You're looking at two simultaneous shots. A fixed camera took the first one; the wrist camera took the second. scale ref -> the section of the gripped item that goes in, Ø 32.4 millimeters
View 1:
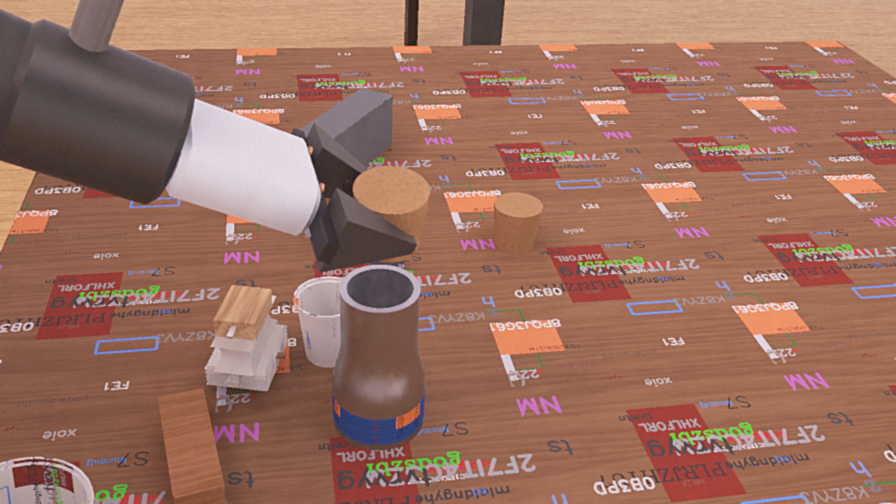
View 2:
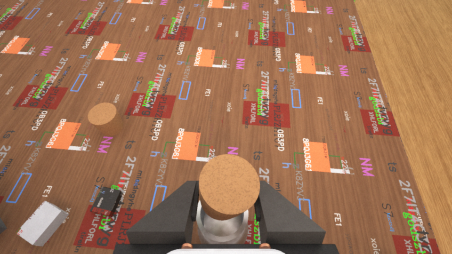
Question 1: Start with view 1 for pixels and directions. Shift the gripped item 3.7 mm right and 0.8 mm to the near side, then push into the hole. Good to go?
No. That move goes the wrong way. Swing the gripped item's tail end 9° to the far side, pivoting on its leading end. Shift the gripped item 3.7 mm left and 0.8 mm to the near side. Then push it straight in.
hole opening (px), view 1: [380, 287]
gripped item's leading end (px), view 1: [388, 241]
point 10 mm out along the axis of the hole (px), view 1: [380, 271]
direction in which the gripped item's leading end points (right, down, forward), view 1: [-0.09, 0.73, 0.68]
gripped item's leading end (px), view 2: [221, 197]
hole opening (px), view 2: [222, 212]
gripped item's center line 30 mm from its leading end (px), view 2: [229, 183]
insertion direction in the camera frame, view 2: [0.00, 0.53, 0.85]
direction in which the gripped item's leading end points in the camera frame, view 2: [-0.16, 0.52, 0.84]
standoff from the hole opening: 26.5 mm
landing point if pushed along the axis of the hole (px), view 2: [222, 207]
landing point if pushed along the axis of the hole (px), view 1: [387, 286]
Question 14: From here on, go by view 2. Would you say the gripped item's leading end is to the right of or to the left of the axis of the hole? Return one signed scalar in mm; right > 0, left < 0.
0.0
